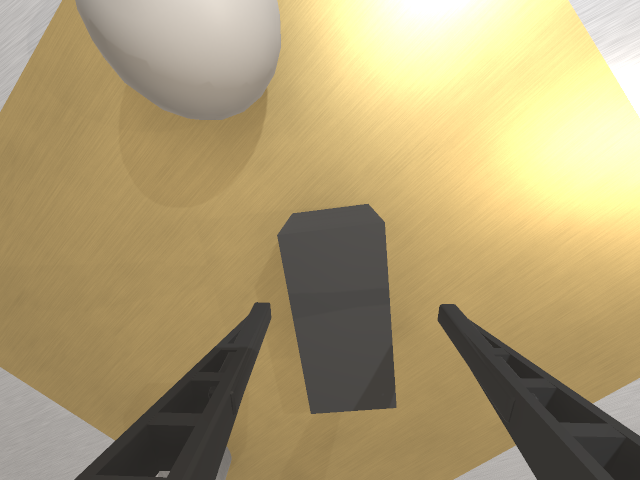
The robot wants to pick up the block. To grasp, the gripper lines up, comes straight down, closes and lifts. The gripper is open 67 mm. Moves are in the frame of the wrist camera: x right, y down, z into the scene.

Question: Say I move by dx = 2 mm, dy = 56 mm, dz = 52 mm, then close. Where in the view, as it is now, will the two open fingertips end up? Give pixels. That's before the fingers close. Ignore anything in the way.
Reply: (291, 380) and (402, 382)

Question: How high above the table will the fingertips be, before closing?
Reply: 33 mm

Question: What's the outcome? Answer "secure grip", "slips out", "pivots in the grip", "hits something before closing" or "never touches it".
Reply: secure grip
